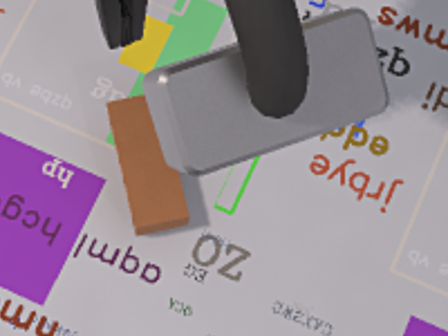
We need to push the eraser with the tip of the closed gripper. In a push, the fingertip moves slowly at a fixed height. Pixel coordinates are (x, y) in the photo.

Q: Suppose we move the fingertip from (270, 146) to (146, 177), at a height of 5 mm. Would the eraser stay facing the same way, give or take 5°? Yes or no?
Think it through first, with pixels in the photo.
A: In the photo, it goes mostly left.
The center of mass is at (147, 163).
The push's line passes below the center of mass.
Pushing left, below the center of mass, turns it clockwise.
Answer: No
